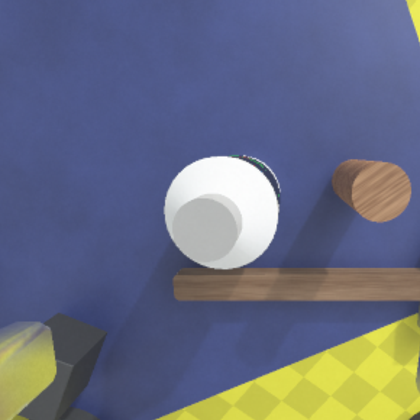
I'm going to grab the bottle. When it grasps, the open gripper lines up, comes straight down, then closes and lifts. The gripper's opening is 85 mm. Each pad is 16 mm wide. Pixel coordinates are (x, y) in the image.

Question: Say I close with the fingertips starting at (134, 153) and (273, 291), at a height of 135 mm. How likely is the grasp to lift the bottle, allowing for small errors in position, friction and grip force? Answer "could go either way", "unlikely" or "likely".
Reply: likely
